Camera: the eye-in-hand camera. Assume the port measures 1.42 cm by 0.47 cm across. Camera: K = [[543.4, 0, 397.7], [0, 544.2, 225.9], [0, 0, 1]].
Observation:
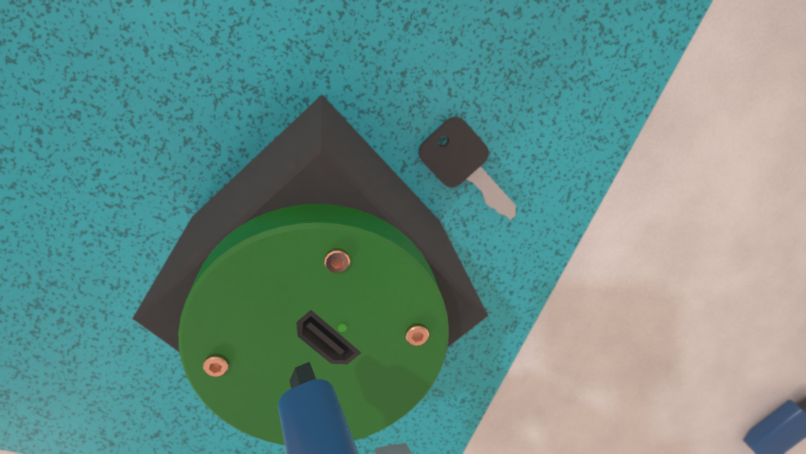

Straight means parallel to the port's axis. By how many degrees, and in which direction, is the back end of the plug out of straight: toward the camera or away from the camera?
5°, toward the camera
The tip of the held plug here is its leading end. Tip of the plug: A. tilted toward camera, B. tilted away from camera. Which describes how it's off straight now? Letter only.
B
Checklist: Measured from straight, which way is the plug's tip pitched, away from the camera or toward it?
The tip is pitched 5° away from the camera.
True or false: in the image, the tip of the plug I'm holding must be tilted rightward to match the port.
True
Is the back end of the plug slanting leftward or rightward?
It slants rightward.
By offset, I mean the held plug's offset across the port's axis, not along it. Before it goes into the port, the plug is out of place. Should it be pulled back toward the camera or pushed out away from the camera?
Pushed out
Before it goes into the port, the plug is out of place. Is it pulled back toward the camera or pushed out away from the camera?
Pulled back
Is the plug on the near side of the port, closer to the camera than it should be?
Yes
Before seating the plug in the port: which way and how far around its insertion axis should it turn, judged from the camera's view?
counterclockwise 27°
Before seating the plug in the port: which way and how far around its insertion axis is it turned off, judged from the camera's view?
clockwise 27°
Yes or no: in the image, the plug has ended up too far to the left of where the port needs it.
Yes
